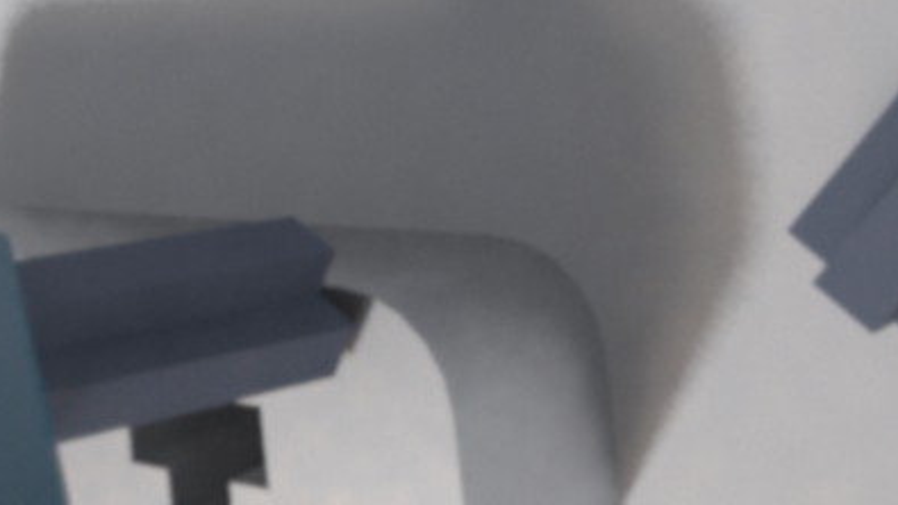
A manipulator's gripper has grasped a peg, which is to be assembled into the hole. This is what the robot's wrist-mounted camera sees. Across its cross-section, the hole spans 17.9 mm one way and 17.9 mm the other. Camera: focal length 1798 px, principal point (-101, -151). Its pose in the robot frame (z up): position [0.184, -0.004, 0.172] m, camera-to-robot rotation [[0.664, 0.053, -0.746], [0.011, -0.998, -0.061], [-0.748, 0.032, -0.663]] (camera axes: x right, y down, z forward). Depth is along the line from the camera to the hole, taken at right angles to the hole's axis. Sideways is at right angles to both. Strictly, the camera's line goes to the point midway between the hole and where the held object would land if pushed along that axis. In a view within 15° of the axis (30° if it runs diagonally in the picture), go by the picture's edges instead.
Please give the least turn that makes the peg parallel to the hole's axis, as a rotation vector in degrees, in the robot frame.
[2, 5, 0]
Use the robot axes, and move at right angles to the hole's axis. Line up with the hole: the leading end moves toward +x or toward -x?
-x
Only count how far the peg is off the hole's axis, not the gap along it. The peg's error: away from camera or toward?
Toward the camera.
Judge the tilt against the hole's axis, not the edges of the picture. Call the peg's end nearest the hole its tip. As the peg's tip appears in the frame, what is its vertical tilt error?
Tip tilted down
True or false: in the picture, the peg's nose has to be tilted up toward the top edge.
True
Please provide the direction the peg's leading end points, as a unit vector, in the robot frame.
[0.09, -0.04, -0.99]
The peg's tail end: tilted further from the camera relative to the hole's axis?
yes
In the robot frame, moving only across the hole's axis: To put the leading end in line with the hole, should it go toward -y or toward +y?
-y
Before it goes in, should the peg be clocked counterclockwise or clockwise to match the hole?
counterclockwise
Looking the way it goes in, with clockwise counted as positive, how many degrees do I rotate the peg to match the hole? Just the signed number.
-30.8
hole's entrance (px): (193, 435)
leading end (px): (287, 301)
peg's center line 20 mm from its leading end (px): (138, 331)
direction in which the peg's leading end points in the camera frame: [0.80, 0.01, 0.59]
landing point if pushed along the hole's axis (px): (293, 299)
